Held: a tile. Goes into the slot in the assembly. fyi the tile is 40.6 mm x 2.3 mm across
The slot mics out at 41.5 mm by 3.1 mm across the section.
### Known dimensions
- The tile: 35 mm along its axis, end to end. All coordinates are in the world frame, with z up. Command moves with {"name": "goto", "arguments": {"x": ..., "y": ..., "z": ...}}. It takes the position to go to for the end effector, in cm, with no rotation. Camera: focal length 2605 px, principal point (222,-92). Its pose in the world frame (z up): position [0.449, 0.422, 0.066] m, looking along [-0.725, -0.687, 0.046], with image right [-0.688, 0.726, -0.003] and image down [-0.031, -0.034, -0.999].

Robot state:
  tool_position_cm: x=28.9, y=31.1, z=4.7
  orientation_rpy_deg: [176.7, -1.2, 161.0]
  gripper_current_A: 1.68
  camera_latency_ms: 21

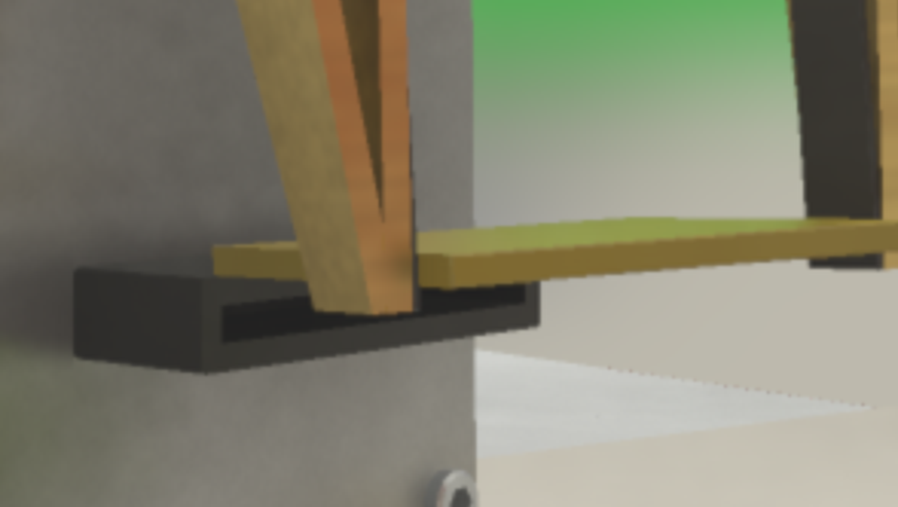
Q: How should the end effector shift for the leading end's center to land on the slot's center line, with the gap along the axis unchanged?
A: {"name": "goto", "arguments": {"x": 28.1, "y": 31.1, "z": 4.1}}

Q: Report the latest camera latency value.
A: 21 ms
